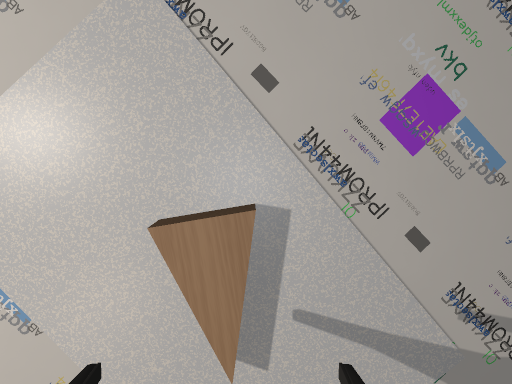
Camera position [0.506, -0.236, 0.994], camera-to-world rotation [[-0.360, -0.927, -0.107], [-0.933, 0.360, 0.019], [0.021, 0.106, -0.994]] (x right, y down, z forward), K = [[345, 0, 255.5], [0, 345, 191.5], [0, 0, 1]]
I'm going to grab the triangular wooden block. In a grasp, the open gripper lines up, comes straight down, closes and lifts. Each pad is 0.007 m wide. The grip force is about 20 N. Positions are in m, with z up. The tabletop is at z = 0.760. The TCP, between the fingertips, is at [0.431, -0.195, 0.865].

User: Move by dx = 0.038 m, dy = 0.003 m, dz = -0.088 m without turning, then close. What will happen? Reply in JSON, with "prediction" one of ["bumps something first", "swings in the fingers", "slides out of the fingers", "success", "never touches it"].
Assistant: {"prediction": "success"}
